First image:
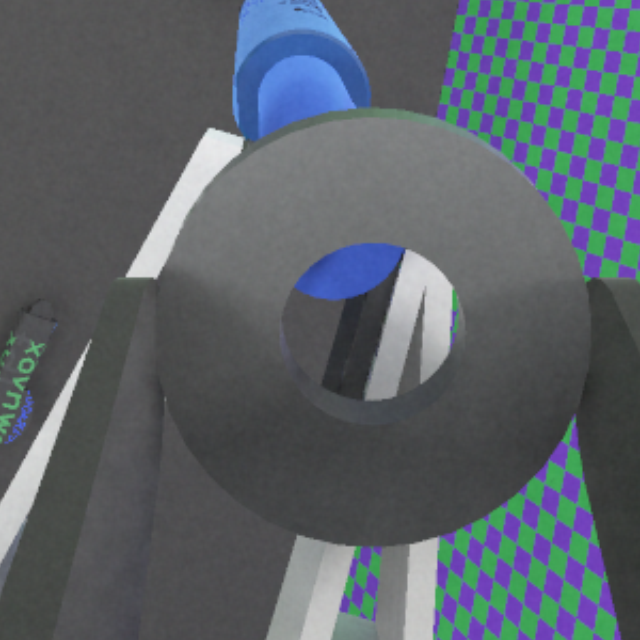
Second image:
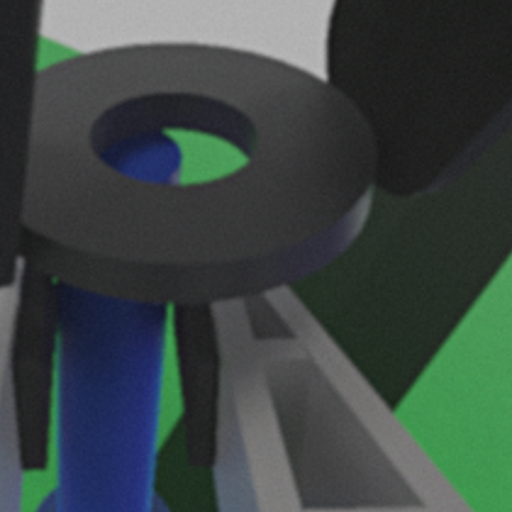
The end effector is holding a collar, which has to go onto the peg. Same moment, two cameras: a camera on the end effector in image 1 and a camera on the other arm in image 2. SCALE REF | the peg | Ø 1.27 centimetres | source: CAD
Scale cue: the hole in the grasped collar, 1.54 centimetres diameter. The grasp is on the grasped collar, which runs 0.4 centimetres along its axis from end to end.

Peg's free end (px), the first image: [335, 228]
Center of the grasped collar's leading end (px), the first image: [369, 313]
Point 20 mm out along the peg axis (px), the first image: [358, 315]
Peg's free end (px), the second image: [118, 152]
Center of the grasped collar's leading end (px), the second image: [172, 174]
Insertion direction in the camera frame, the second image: [-0.03, 0.80, 0.60]
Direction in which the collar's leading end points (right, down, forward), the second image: [0.02, 0.79, 0.61]
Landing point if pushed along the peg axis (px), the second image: [171, 187]
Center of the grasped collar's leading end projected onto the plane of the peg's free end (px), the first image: [368, 307]

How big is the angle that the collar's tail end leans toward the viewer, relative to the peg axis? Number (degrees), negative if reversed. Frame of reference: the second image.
1

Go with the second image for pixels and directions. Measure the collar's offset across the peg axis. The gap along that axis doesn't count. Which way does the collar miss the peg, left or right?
right

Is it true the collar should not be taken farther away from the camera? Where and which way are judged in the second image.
No

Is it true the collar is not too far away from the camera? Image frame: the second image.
Yes

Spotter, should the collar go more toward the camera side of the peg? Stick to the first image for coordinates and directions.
Yes

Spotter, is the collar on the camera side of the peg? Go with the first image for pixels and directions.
No
